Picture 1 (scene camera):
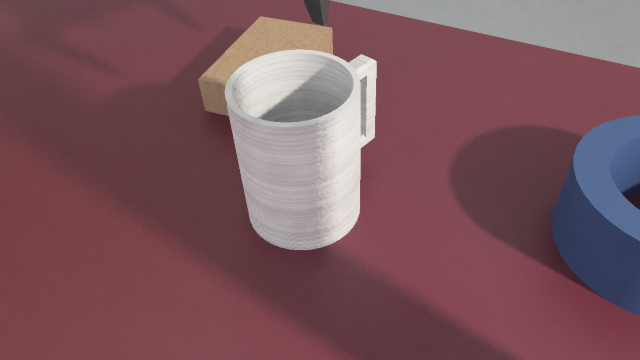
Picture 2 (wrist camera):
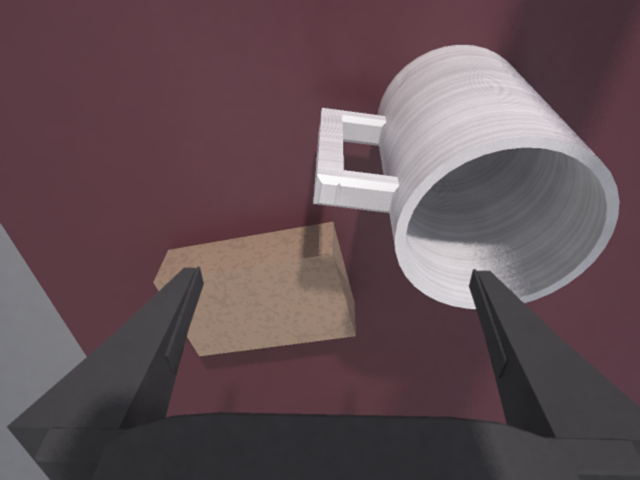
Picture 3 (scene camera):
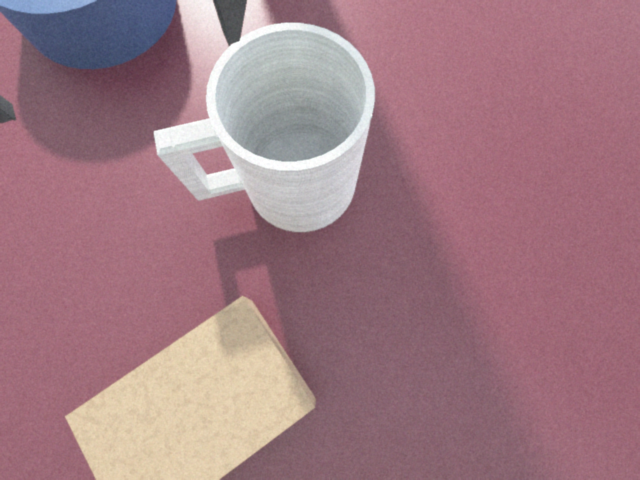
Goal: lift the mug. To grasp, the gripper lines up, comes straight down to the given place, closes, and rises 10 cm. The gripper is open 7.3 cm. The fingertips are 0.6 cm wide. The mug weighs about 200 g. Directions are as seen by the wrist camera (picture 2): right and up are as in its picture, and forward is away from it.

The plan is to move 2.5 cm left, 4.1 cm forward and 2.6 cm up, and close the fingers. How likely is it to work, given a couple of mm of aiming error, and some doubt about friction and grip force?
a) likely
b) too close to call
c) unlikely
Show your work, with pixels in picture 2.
Open fingertips: [163, 195] and [364, 195]
Their height above the table: 7.3 cm
Way in: a finger hits the mug at [367, 197].
Answer: c
